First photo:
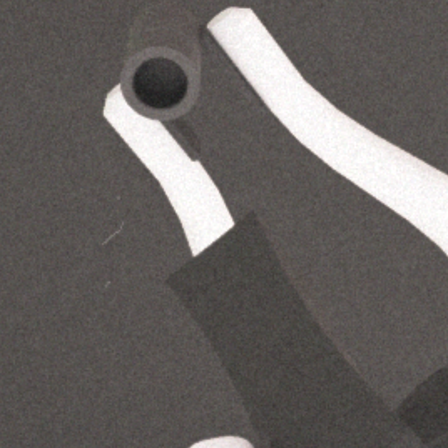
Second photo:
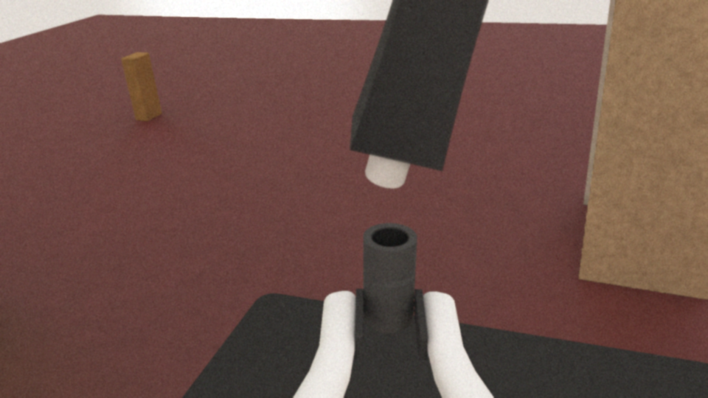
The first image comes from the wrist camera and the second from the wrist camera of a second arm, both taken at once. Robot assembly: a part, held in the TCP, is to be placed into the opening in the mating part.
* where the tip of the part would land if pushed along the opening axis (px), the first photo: [228, 188]
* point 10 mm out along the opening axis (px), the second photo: [390, 199]
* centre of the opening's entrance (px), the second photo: [390, 236]
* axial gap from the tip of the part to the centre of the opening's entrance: 26 mm
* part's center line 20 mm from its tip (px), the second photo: [415, 76]
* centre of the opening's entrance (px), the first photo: [159, 84]
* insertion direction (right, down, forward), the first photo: [-0.03, -0.46, 0.89]
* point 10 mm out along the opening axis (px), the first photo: [156, 107]
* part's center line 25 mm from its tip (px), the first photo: [267, 328]
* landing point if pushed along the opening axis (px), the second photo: [382, 291]
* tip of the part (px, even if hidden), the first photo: [227, 261]
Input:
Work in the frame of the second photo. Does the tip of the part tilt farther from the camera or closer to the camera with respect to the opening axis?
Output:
farther
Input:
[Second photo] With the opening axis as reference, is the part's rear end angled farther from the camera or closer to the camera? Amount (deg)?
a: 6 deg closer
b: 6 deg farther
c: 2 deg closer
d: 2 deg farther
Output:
c
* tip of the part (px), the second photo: [384, 177]
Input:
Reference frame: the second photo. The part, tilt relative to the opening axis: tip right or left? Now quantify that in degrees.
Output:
14 deg left
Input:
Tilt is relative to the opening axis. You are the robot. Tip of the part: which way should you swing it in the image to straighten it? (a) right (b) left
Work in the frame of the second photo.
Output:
a
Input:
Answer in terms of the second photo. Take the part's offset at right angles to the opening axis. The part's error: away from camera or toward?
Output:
Toward the camera.
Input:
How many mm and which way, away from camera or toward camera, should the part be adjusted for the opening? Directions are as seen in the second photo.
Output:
21 mm away from the camera.
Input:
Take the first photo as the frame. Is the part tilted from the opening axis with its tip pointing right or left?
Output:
left
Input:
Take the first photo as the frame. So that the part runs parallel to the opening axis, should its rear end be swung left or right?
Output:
left
